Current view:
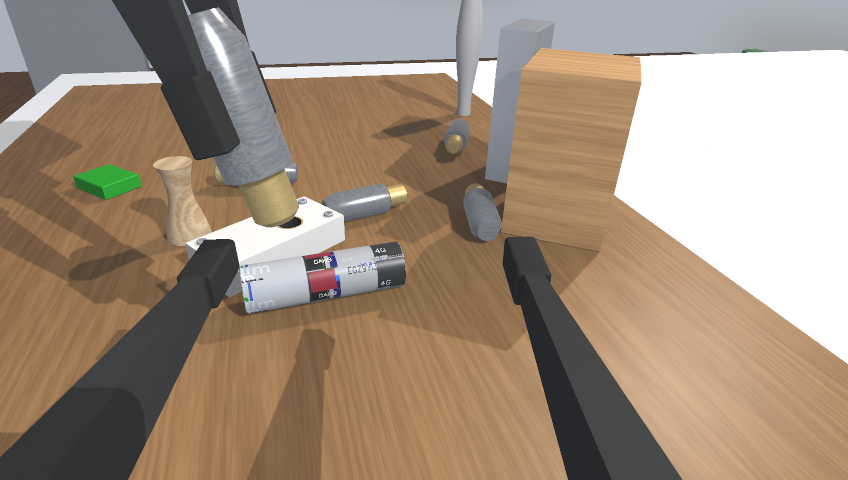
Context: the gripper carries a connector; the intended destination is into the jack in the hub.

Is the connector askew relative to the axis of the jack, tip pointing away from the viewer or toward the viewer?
Toward
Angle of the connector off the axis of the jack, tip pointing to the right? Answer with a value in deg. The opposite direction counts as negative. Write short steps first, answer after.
Tip at (279, 219)
50 mm back along its center line: (194, 16)
If it were straight, that would be at (253, 10)
The difference has a component of 61.7 px to the left
At about 4.96 px/mm, that's 61.7 / 4.96 = 12.4 mm
Its top leans asin(12.4 / 50) = 14° that way, so its tip points to the right
So: 14
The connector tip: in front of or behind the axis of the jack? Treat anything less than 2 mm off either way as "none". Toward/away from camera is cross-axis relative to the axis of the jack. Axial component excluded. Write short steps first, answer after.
Tip at (279, 219), jack at (289, 222)
Gap along the axis ≈ 62.2 mm
Pushed straight in, it lands at (300, 389)
Its miss has a component of 158.7 px toward the viewer
Scale that way ≈ 1.39 px/mm
Offset = 158.7 / 1.39 = 114.2 mm
So: In front
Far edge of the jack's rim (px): (288, 216)
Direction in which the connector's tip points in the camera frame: [0.24, 0.85, 0.46]
